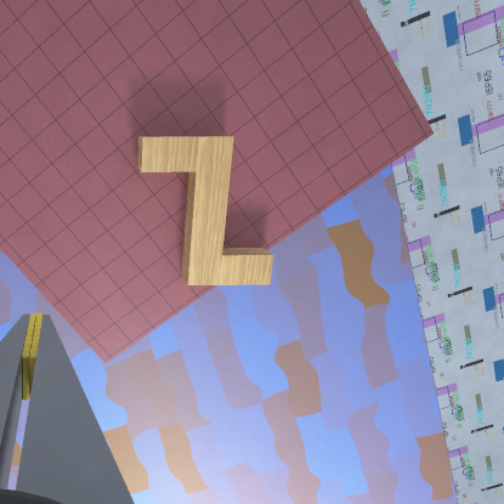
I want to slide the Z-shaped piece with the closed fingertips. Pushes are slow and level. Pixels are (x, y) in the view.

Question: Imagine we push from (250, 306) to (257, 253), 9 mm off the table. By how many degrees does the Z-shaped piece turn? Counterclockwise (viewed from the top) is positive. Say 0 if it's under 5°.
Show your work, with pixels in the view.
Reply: In the view, it goes mostly up.
The center of mass is at (205, 212).
The push's line passes right of the center of mass.
Pushing up, right of the center of mass, turns it counterclockwise.
Answer: 11
